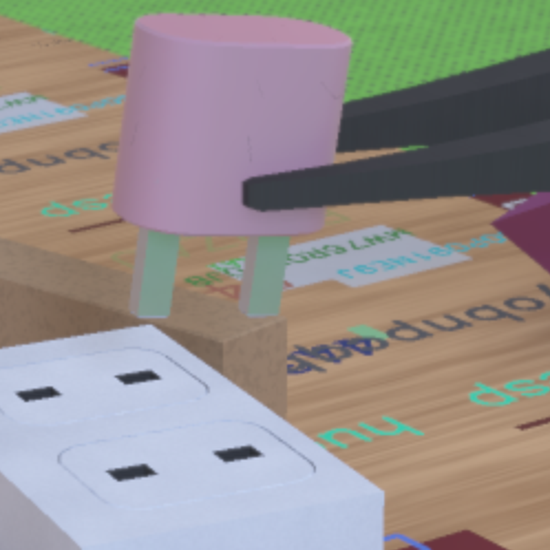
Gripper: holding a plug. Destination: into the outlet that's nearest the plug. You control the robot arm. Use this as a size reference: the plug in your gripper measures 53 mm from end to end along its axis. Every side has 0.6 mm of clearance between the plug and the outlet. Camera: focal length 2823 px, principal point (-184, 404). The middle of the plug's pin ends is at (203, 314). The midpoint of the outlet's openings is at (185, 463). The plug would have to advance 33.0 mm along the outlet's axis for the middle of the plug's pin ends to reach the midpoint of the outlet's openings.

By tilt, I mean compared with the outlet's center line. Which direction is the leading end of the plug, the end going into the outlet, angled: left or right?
left

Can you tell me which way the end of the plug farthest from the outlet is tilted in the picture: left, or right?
Right

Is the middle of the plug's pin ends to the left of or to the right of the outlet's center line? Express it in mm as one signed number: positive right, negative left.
+3.5

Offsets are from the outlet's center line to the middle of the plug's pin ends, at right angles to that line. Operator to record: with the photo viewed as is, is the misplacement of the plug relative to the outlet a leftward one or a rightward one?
Rightward

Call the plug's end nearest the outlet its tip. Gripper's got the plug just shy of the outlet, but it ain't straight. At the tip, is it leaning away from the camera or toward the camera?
Toward

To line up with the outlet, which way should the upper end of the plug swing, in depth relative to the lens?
Toward the lens

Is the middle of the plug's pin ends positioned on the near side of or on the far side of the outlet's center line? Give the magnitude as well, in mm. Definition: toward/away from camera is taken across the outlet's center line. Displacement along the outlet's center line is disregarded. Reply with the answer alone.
near side, 9.6 mm

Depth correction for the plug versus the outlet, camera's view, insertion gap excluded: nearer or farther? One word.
farther

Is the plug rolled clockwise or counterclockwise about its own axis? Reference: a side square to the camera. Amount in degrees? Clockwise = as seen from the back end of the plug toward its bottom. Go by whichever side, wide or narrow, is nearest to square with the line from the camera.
counterclockwise, 27.8°

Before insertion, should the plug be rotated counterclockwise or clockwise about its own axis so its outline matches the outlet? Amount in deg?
0.0°
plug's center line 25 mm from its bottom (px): (222, 181)
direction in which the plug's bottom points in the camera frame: [-0.09, 0.94, 0.33]
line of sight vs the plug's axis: 73.7°
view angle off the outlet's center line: 67.7°
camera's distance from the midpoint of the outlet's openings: 53.8 cm
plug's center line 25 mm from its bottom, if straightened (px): (203, 182)
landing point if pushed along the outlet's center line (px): (203, 482)
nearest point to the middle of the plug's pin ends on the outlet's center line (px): (184, 297)
